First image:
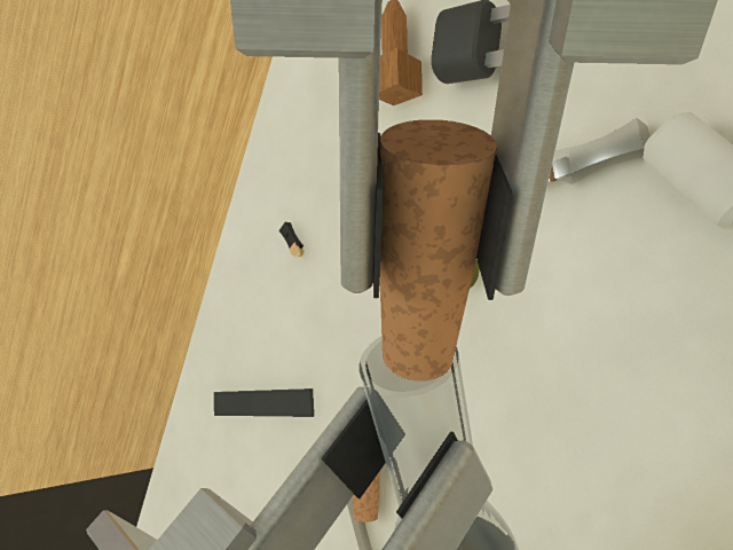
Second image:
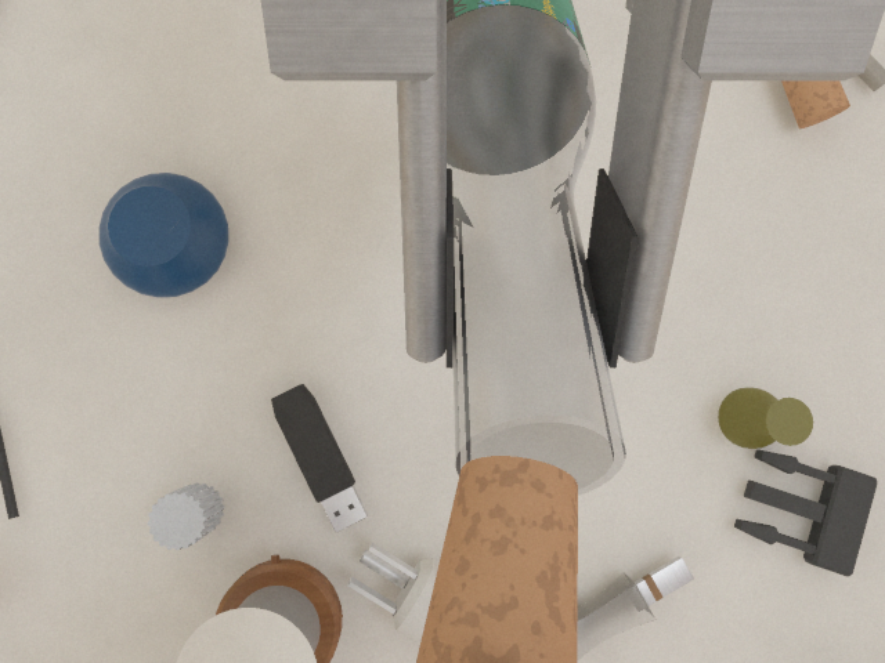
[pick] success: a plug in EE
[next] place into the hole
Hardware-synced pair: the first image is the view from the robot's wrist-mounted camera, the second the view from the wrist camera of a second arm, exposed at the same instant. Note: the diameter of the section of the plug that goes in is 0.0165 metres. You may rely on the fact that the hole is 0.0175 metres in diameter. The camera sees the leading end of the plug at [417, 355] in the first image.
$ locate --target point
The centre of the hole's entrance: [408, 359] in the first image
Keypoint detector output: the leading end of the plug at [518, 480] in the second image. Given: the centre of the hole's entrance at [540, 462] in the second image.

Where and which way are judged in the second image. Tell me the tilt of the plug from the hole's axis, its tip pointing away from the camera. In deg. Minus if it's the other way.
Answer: -6

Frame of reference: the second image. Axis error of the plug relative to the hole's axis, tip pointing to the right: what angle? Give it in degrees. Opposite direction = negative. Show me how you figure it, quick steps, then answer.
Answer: Tip at [518, 480]
10 mm back along its center line: [508, 566]
If it were straight, that would be at [525, 563]
The difference has a component of 18.0 px to the left
At about 9.17 px/mm, that's 18.0 / 9.17 = 2.0 mm
Its rear end leans asin(2.0 / 10) = 12° that way, so its tip points to the right
So: 12
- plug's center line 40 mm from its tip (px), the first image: [435, 167]
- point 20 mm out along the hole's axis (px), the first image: [389, 279]
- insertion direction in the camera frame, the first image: [0.20, 0.81, 0.55]
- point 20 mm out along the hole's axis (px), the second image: [559, 636]
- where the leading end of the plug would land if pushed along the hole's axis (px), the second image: [517, 464]
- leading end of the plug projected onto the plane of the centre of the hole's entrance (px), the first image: [419, 363]

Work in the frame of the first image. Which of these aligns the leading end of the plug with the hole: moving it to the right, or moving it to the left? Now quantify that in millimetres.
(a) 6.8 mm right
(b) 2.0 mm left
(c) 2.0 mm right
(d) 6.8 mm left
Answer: b

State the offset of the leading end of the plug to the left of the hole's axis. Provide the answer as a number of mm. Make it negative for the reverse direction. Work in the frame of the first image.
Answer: -2.0
